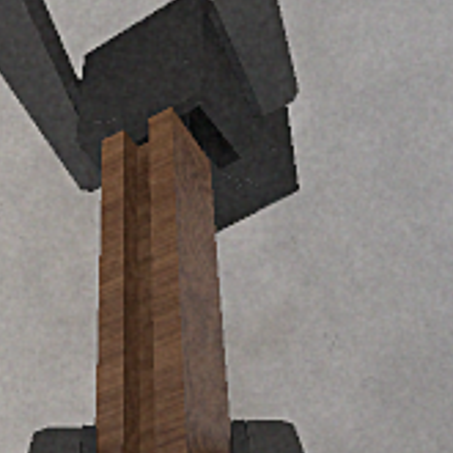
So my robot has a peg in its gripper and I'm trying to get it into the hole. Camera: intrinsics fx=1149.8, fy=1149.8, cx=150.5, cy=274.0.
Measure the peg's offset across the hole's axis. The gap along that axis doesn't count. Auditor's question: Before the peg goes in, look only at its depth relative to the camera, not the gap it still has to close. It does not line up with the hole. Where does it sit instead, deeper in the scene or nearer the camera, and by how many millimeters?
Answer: Nearer the camera, 5.1 mm
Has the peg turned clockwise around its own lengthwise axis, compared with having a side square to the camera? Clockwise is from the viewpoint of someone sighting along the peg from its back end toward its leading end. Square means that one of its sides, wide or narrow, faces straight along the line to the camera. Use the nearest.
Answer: No
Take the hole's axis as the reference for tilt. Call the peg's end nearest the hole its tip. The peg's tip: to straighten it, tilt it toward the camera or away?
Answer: Away, by 3°.
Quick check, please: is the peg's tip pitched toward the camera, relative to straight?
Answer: Yes
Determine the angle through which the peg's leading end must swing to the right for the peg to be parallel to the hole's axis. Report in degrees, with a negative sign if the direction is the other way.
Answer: 1
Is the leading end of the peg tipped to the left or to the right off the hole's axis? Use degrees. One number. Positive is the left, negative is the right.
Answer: 1
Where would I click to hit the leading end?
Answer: [156, 151]
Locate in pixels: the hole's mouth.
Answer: [188, 150]
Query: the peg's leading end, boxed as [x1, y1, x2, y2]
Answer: [107, 108, 205, 191]
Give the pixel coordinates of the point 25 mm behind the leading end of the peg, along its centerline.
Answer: [159, 259]
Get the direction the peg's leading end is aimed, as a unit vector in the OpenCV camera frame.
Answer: [-0.01, -0.71, 0.71]
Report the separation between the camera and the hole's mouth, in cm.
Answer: 19.5 cm
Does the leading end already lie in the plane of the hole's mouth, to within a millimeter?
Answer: No
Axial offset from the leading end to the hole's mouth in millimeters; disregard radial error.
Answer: 7.1 mm
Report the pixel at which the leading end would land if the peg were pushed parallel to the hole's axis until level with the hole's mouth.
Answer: [156, 125]
